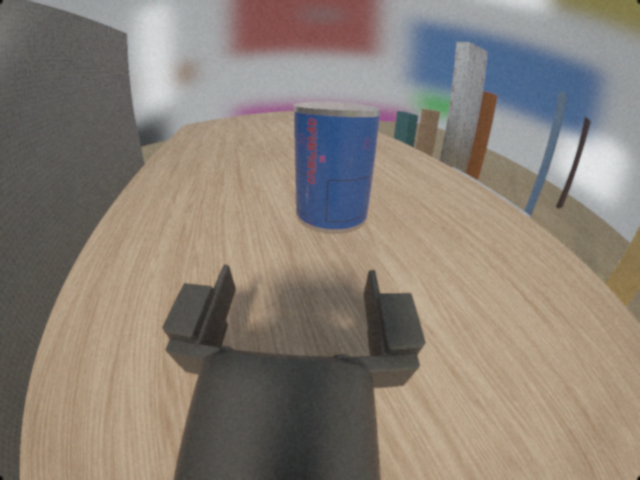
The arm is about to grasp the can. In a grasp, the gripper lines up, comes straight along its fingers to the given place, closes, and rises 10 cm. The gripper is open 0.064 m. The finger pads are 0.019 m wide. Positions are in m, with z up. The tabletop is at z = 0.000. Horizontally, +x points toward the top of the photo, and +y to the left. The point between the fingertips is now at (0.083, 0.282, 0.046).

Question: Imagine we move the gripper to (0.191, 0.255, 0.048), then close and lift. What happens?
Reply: A finger catches its edge, and pushes it aside.

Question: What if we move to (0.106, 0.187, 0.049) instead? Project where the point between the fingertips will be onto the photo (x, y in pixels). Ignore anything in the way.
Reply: (460, 249)

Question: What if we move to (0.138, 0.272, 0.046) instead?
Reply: (319, 219)

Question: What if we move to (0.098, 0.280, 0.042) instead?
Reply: (303, 266)
